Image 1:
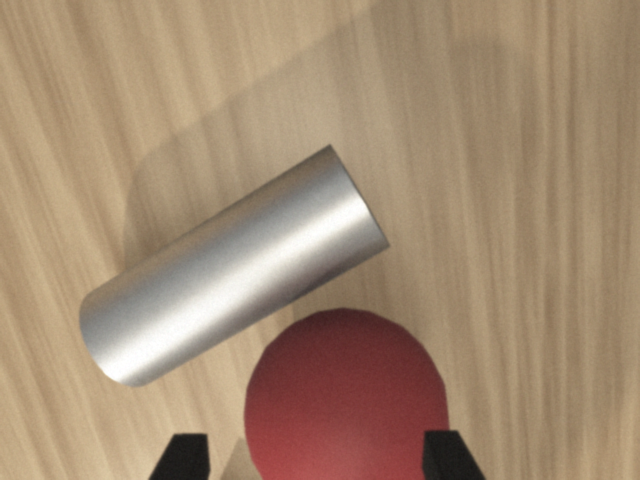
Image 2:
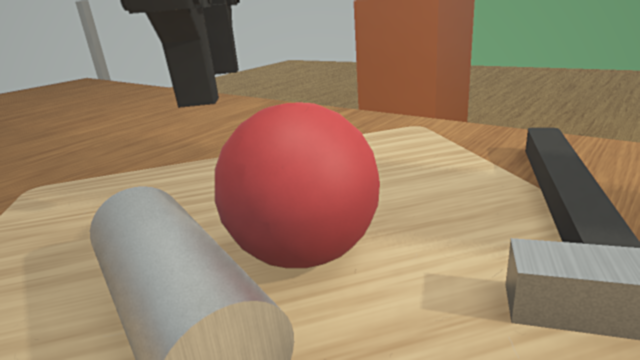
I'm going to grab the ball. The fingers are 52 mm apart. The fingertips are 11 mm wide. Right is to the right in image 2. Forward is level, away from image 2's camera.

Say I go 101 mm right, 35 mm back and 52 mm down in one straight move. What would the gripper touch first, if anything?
The ball
